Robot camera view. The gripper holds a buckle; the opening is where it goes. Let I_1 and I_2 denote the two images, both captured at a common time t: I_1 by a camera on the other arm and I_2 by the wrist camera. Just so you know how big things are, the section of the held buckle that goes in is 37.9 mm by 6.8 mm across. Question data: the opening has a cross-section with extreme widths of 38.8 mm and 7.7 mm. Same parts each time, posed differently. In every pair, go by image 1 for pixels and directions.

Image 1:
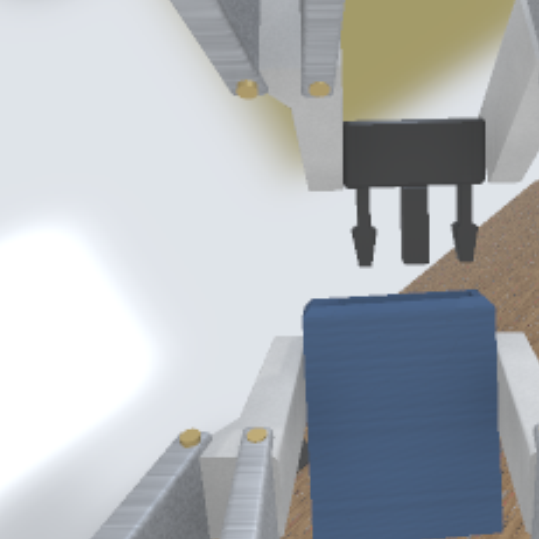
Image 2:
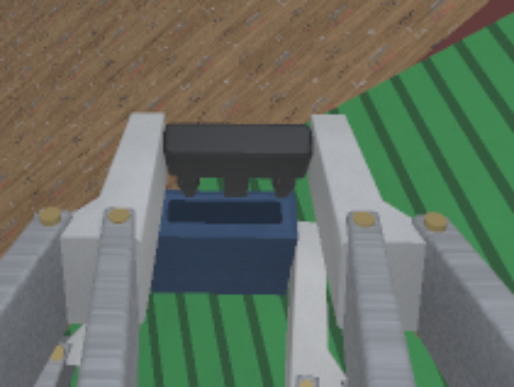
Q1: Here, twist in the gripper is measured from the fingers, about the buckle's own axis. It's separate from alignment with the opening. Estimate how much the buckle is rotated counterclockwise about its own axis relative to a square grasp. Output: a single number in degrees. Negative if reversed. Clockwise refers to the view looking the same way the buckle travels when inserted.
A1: 0
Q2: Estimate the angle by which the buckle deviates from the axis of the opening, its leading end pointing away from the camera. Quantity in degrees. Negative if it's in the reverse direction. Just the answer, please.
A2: 5
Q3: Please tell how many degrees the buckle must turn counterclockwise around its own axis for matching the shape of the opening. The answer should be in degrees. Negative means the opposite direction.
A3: 0
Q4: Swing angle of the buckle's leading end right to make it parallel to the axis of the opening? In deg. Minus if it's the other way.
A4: 1
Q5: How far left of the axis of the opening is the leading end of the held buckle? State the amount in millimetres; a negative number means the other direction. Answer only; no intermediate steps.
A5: -3

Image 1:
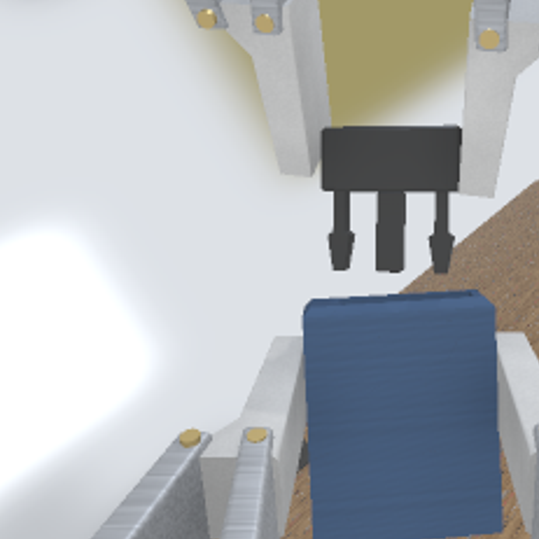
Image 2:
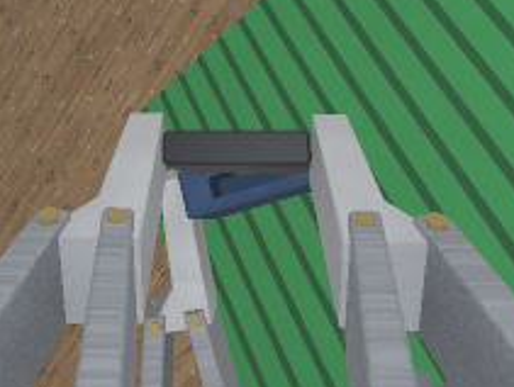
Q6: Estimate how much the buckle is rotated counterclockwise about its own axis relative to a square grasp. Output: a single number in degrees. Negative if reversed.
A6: -1
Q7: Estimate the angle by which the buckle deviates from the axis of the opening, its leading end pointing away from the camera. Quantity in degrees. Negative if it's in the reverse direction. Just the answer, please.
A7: -2
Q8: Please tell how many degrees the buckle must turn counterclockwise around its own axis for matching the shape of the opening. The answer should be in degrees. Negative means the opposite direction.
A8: 16
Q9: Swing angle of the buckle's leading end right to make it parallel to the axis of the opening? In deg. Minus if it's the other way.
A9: 3
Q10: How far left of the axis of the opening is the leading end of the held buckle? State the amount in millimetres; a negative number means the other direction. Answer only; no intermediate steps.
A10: 4

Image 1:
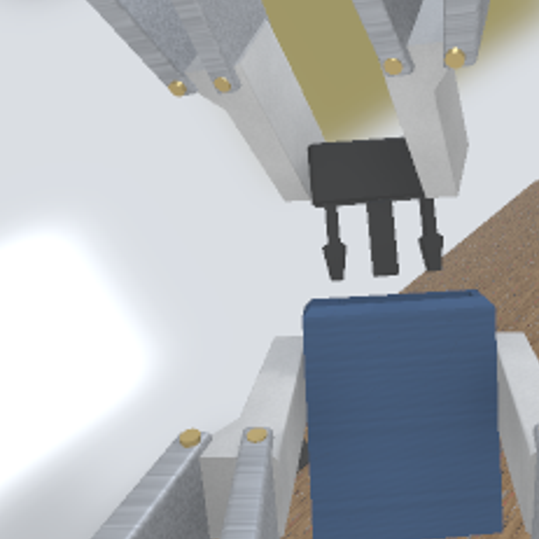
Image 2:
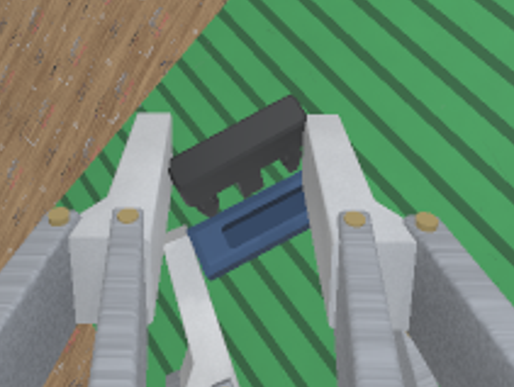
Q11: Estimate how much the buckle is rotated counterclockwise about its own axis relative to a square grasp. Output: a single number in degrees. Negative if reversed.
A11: 28
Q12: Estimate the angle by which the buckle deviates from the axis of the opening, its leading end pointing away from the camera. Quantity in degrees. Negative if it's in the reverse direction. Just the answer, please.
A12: -9
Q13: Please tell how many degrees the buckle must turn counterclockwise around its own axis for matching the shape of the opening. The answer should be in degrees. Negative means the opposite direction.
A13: -2
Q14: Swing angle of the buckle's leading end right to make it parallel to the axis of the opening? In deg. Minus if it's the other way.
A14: -3
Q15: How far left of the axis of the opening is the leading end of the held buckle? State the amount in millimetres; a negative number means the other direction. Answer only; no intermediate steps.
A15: 6

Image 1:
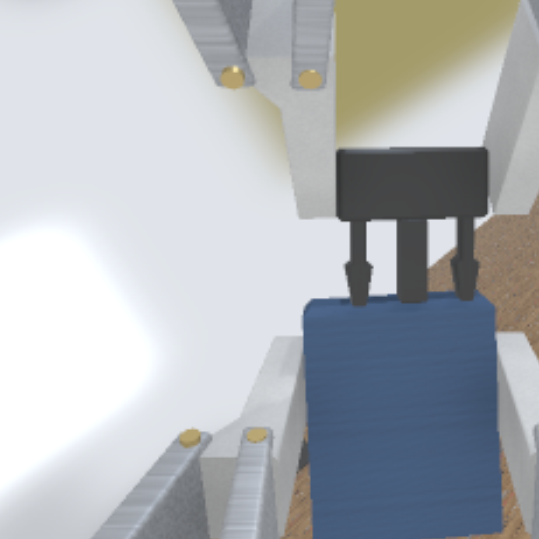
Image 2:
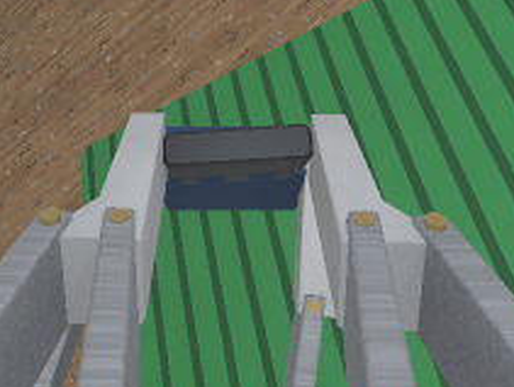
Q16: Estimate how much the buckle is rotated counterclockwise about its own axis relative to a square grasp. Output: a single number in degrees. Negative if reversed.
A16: 4
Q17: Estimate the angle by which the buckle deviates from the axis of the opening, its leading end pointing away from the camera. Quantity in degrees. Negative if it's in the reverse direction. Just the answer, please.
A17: 4
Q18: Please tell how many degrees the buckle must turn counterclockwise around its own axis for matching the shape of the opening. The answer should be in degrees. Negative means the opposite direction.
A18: -4
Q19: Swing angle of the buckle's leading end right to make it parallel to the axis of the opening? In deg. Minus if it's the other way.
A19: 2
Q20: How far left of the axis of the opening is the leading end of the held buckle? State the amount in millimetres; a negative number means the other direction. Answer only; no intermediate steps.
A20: -2

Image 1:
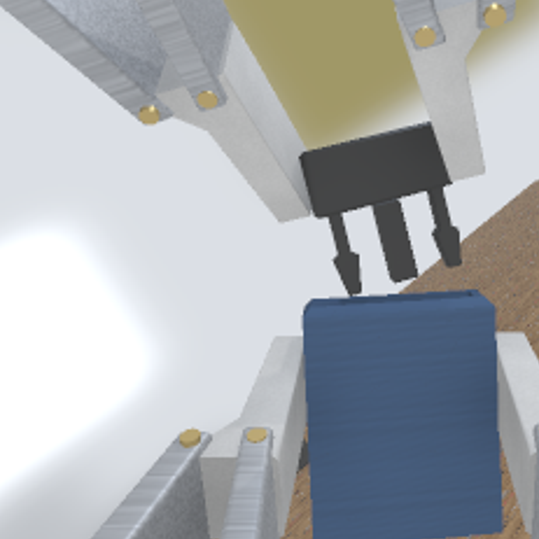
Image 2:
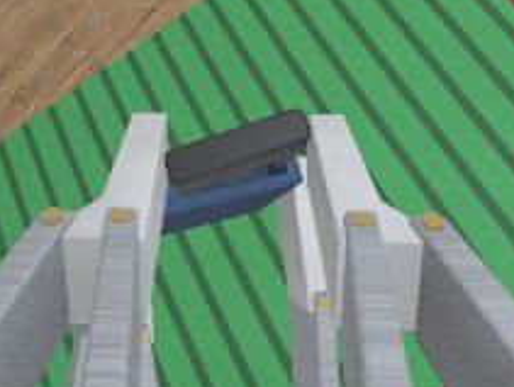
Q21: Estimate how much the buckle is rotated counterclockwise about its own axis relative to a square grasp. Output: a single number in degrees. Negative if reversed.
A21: 19
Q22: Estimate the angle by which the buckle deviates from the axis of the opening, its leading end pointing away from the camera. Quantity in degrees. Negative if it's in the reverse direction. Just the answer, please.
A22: 1
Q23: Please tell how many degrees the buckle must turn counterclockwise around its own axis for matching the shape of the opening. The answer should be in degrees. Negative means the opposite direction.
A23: -4
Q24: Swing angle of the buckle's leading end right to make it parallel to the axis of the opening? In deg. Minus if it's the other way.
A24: -12
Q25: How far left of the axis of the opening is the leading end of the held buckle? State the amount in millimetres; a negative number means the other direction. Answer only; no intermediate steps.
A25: 0
